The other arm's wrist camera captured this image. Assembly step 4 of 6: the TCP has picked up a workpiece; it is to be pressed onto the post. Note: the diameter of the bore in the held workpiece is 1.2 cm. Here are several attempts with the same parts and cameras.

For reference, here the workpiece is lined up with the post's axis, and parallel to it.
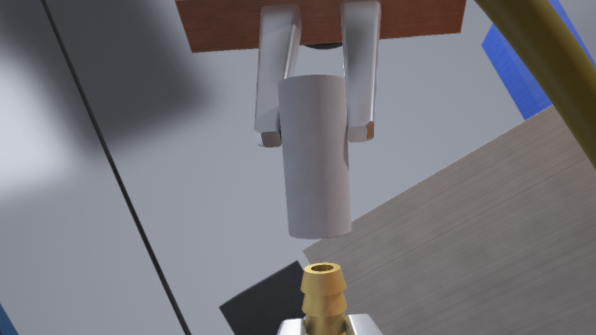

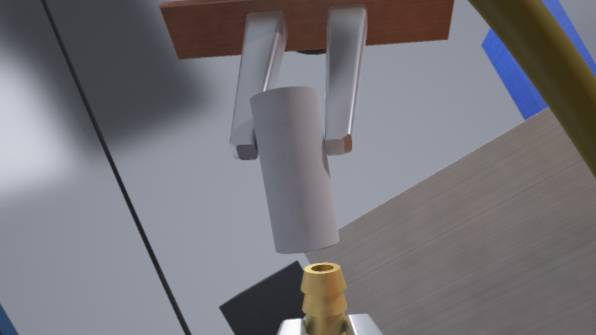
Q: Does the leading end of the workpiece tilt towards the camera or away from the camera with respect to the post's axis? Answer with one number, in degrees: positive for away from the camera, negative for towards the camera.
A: -4.0
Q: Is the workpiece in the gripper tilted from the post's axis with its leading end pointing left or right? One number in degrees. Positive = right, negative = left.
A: +5.3
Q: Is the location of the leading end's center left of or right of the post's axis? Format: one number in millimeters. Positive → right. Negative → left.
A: -3.2
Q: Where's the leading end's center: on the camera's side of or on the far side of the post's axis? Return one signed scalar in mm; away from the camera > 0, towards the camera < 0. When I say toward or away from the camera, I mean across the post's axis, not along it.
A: -2.9
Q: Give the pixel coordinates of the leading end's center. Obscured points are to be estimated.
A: (307, 246)

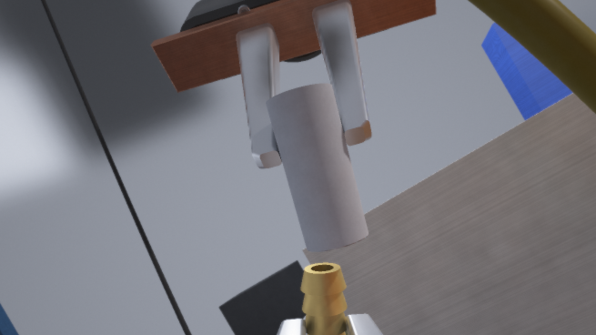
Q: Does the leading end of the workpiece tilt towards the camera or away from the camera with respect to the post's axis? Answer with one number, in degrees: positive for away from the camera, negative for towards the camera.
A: -1.3
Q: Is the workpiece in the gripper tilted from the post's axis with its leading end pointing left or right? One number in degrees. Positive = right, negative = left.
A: +11.8
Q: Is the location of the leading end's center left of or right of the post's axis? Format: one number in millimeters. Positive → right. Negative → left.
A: +4.1
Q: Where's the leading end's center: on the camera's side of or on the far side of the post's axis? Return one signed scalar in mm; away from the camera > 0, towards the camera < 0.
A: -2.1
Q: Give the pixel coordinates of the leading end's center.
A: (337, 241)

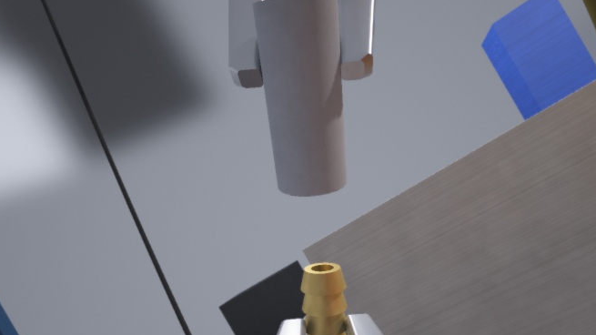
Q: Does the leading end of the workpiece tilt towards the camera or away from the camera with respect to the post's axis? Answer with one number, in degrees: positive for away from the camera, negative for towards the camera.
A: +14.7
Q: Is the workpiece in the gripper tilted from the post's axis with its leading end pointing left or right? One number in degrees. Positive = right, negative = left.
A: +1.7
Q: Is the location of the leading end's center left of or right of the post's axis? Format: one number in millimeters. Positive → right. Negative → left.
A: -1.1
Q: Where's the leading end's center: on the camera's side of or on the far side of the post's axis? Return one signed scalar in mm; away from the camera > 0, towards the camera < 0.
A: -5.7
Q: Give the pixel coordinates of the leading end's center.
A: (312, 184)

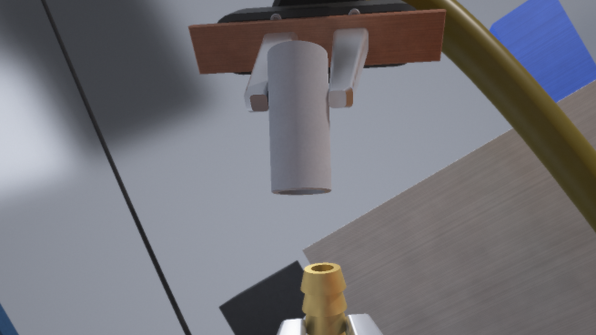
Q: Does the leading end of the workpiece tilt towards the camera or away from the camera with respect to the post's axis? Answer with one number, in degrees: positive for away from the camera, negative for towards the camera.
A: -10.8
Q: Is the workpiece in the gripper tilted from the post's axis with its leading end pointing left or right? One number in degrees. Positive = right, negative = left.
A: -1.9
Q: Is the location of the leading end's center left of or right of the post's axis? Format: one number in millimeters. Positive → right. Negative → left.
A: -4.0
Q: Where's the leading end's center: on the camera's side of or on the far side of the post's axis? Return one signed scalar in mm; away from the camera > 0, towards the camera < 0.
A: +6.0
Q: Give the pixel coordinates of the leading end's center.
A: (301, 192)

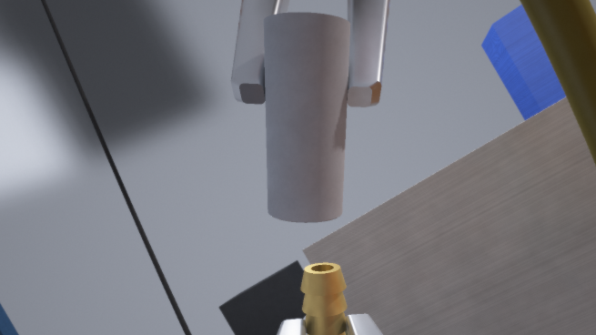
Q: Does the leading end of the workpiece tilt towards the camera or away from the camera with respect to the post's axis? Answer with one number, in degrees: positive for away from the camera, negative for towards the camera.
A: +6.9
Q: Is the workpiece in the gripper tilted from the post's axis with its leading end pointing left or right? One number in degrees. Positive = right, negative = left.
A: -4.4
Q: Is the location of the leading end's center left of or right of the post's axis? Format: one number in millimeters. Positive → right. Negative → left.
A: -3.1
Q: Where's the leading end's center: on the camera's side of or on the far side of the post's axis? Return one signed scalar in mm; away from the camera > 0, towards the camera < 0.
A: -12.5
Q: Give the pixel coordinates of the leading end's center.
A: (305, 212)

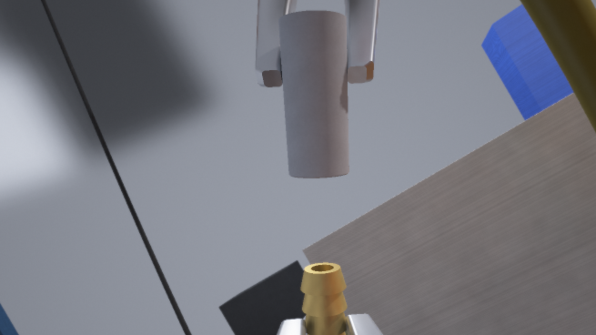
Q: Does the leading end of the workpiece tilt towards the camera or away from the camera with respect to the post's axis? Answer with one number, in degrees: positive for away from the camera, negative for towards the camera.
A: +5.7
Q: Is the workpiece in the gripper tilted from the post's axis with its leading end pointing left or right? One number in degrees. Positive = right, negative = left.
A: -0.8
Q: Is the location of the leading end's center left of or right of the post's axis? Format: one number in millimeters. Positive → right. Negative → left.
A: +0.6
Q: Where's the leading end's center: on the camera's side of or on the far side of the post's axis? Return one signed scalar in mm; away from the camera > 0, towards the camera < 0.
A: +6.2
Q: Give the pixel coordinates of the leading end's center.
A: (319, 173)

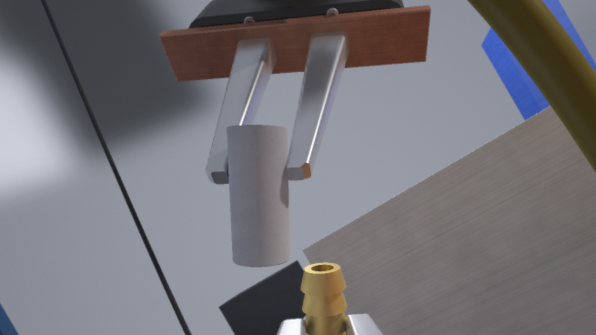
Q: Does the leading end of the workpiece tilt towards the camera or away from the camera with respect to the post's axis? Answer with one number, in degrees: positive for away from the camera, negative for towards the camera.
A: -1.7
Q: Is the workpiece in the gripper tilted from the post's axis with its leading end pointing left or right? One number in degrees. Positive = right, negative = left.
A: -3.1
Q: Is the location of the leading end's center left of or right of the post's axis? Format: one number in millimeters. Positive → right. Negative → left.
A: -15.5
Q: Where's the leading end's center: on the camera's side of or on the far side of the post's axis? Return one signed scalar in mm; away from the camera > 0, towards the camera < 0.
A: +10.1
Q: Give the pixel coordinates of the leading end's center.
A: (261, 260)
